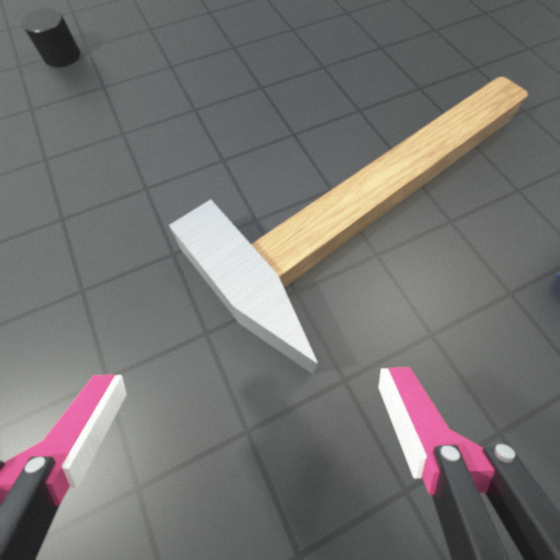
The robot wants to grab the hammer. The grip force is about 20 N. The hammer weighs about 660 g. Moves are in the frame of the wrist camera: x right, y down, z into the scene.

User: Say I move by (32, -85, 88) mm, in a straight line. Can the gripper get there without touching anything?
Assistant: No.

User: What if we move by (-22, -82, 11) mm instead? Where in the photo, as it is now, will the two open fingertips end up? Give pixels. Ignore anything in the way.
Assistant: (83, 176) and (319, 171)

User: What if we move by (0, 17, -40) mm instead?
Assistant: (59, 491) and (421, 481)

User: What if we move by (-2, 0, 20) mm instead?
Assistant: (140, 371) and (362, 365)

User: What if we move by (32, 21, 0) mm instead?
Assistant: (209, 439) and (463, 432)

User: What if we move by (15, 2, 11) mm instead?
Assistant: (173, 380) and (408, 374)

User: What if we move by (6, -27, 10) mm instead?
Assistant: (149, 310) and (386, 304)

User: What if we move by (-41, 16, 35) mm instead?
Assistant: (69, 396) and (272, 390)

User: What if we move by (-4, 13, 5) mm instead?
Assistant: (120, 413) and (366, 407)
